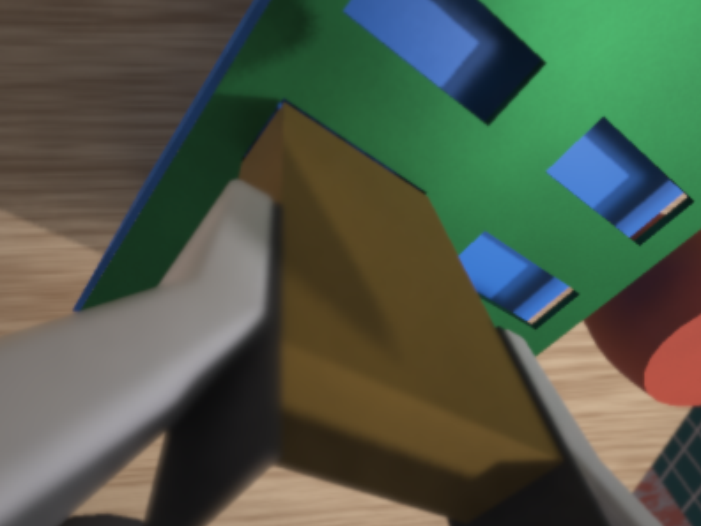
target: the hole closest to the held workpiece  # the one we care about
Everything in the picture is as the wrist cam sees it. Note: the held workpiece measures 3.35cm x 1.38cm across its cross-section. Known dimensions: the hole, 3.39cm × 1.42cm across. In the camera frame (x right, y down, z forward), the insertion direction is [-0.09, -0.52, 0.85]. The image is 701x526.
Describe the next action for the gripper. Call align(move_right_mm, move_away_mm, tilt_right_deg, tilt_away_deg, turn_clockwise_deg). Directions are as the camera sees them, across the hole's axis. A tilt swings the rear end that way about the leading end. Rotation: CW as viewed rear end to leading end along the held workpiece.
align(0.0, -0.1, 0, 0, 0)

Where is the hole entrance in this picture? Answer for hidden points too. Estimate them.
(338, 176)

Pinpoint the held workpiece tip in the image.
(339, 180)

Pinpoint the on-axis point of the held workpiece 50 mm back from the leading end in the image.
(389, 436)

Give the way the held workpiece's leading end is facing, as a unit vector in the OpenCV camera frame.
[-0.09, -0.52, 0.85]

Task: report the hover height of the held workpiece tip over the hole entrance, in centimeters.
0.1 cm

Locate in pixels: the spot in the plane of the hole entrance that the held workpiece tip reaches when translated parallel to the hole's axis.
(338, 177)
